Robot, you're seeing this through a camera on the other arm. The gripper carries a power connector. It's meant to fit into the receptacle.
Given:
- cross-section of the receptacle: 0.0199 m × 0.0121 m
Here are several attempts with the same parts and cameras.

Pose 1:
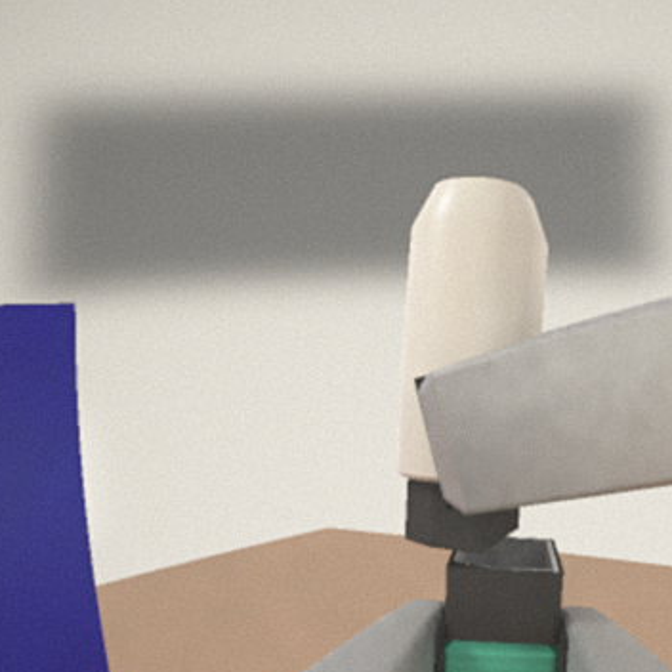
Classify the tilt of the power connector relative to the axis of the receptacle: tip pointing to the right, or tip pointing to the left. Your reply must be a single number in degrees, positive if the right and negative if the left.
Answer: -1.7
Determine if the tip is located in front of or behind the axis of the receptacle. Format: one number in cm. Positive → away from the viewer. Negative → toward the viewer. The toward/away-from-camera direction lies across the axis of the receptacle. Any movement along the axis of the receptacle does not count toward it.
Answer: -0.03
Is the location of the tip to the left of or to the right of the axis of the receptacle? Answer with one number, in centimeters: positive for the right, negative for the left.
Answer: -0.60

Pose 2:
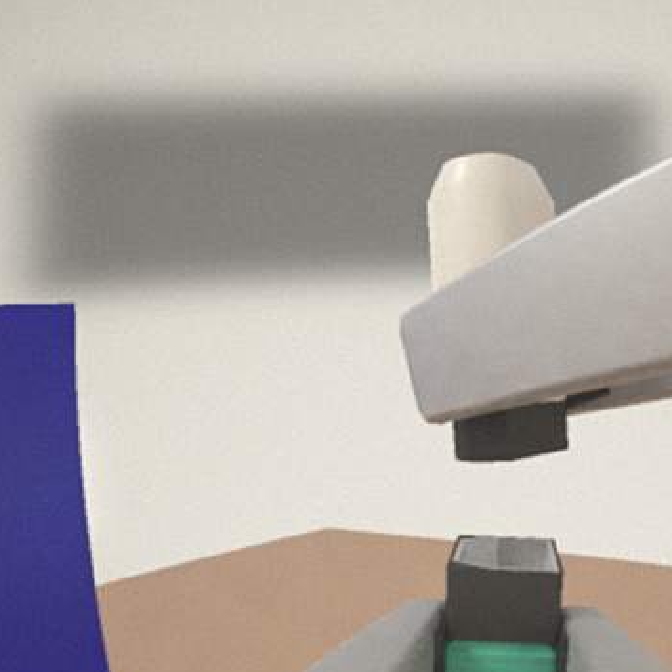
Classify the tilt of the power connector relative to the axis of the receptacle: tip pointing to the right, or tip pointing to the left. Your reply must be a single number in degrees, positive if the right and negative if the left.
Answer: +6.1
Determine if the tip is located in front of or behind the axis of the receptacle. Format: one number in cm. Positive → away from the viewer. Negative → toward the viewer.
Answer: +1.66
